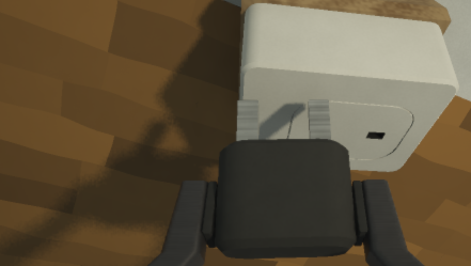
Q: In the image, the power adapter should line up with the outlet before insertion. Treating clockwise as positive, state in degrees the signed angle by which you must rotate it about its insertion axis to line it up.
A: +7°
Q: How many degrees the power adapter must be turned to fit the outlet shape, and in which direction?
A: 7° clockwise
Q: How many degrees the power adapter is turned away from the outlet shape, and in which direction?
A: 7° counterclockwise
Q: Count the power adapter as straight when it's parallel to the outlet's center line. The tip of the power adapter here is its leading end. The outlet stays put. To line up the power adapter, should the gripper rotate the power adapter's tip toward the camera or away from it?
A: Rotate the tip 10° away from the camera.
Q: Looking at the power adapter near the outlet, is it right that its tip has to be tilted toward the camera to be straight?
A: No
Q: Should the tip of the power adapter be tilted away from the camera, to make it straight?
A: Yes
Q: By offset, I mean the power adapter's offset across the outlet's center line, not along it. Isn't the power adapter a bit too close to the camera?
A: Yes
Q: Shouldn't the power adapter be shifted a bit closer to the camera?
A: No
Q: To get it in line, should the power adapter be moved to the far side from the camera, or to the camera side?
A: To the far side from the camera, 27 mm.
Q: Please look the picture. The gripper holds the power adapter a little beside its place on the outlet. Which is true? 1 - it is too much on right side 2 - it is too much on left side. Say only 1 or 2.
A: 2
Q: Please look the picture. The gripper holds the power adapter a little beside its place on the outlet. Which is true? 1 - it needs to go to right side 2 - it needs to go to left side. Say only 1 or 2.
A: 1
